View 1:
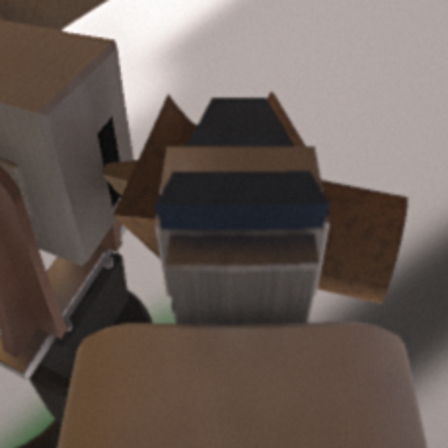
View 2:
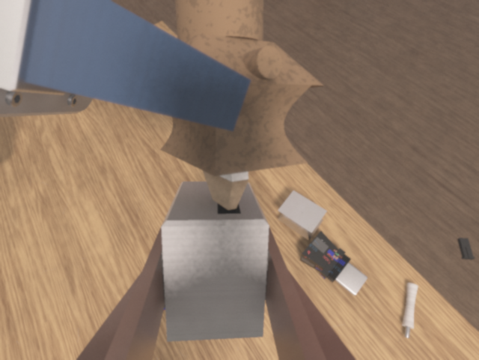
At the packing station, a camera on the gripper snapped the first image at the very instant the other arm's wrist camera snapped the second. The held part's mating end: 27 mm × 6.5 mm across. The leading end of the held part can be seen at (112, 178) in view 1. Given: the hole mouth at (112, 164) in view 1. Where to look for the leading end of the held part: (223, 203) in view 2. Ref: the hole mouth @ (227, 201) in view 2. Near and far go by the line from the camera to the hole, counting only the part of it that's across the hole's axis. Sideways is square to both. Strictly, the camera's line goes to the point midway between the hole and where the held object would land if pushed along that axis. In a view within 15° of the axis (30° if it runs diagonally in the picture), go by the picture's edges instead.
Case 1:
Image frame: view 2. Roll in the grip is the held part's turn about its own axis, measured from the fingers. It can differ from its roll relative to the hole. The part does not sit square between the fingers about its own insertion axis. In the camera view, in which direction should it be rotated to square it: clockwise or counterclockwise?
Clockwise
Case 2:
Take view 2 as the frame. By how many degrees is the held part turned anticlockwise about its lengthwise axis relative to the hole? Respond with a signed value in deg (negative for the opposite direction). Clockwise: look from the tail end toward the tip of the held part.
25
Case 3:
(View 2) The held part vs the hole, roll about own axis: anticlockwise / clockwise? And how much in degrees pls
Anticlockwise, 25 deg
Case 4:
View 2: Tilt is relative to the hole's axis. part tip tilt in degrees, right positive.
2
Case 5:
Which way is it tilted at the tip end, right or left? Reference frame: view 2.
right
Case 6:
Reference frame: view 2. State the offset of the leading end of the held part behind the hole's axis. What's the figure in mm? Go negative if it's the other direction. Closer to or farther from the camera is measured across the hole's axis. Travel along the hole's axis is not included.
-4.4
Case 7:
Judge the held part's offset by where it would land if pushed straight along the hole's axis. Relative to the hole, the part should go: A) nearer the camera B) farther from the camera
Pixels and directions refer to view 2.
B
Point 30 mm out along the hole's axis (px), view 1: (208, 188)
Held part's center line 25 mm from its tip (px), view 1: (190, 202)
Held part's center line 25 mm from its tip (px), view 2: (222, 141)
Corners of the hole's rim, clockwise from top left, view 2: (217, 191), (235, 191), (241, 213), (217, 214)
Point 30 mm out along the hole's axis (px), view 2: (228, 127)
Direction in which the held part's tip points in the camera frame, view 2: [0.01, 0.97, 0.25]
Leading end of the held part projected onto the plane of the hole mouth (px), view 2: (223, 204)
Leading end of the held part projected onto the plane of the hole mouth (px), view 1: (111, 178)
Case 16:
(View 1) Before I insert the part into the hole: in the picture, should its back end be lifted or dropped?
Lifted
